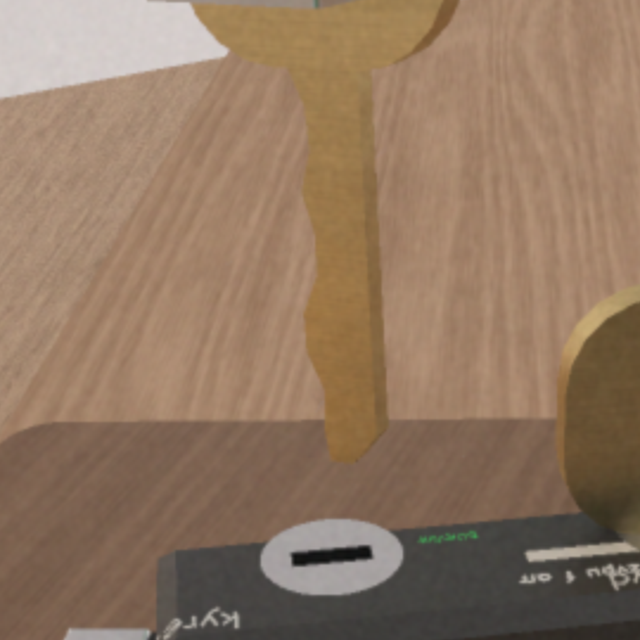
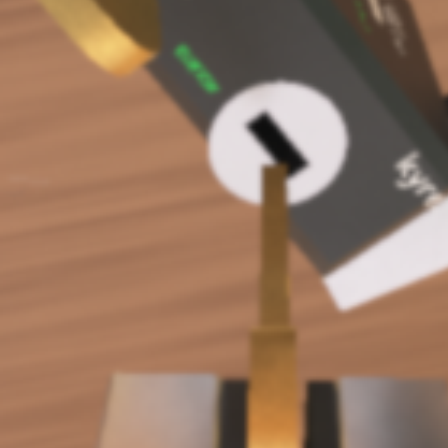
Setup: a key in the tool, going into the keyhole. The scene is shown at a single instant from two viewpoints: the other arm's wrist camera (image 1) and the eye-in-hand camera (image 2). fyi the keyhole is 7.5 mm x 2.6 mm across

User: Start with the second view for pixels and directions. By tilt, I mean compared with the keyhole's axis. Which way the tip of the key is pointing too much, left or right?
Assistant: It points too much to the right.

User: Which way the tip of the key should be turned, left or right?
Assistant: It should be turned to the left.

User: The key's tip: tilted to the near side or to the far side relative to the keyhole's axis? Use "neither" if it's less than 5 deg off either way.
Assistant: neither

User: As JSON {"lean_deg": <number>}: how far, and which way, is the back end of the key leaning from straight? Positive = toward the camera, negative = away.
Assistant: {"lean_deg": -2.4}

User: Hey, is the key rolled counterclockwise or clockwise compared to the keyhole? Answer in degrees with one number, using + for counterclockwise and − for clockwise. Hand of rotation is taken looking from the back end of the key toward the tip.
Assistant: -34.2

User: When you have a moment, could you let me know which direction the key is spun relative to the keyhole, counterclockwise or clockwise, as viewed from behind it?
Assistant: Clockwise

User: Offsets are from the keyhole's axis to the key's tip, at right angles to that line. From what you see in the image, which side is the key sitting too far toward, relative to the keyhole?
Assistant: The left

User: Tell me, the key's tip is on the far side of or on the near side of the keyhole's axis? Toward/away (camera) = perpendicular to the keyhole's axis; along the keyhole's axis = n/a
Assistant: Near side
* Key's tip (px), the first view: (348, 457)
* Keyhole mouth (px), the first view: (332, 556)
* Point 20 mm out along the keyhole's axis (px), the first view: (319, 359)
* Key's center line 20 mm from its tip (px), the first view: (334, 237)
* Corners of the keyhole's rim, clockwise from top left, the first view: (290, 552), (370, 545), (373, 559), (292, 567)
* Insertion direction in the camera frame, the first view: [0.01, 0.85, 0.53]
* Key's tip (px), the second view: (274, 181)
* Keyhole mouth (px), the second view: (277, 144)
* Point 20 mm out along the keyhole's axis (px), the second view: (296, 250)
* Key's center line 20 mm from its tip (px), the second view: (275, 307)
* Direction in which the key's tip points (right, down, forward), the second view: [0.00, -0.57, 0.82]
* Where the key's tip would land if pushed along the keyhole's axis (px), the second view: (265, 129)
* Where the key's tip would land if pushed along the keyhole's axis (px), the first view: (353, 554)

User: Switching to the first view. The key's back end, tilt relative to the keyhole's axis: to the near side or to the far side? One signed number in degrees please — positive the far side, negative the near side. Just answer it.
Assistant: 5.6

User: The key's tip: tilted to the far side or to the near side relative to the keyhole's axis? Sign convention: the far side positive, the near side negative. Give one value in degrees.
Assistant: -5.6
